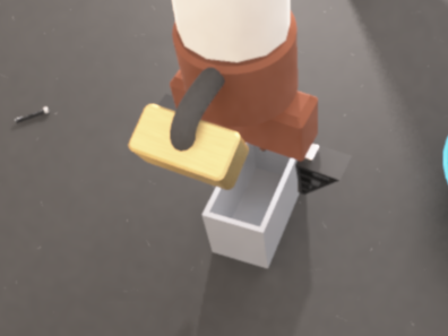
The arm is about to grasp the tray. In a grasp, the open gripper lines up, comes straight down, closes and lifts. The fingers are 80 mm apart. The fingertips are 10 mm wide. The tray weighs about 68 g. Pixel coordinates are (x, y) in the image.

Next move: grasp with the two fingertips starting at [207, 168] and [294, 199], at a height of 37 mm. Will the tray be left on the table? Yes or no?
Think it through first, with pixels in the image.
Way in: clear.
The fingers overlap it by 22 mm from their tips.
Width at the pads: 50 mm
Once gripped, the pads press on it about 5° from head-on.
Weight: about 68 g
Center of mass: [258, 198], 4 mm horizontally from the middle of where it's gripped
The pads can hold that.
Answer: No
